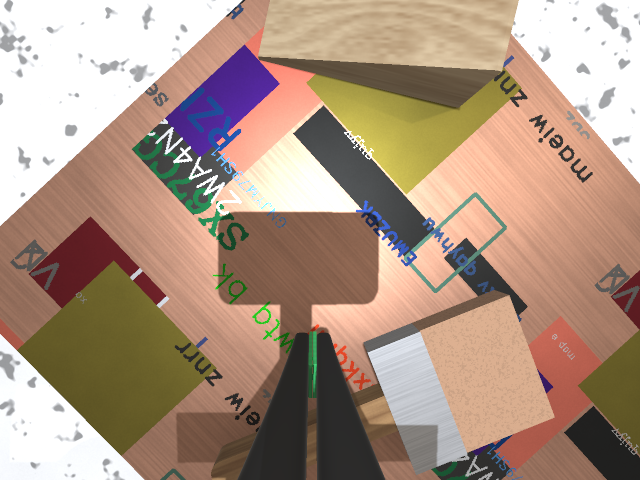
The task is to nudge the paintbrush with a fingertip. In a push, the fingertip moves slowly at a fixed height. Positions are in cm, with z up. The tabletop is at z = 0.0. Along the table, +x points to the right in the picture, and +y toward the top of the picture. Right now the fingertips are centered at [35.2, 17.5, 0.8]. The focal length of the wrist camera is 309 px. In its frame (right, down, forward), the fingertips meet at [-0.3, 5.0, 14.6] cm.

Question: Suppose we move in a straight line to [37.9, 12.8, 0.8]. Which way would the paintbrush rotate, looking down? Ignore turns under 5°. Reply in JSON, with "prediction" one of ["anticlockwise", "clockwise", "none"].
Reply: {"prediction": "anticlockwise"}

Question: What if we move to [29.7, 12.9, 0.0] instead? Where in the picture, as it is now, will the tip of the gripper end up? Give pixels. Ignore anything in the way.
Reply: [202, 432]

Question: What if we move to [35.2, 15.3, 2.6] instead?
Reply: [312, 413]

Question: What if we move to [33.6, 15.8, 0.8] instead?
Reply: [277, 381]
